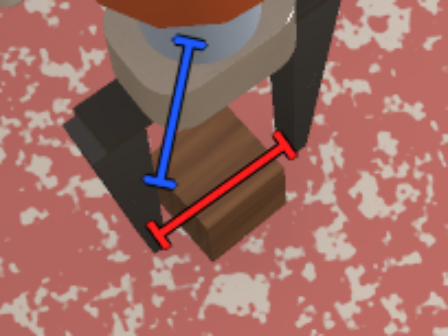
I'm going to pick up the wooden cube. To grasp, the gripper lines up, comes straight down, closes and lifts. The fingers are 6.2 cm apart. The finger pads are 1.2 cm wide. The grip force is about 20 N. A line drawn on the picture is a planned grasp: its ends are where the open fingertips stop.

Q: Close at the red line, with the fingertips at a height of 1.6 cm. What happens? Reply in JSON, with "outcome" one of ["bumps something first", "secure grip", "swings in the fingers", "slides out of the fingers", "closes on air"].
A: {"outcome": "secure grip"}
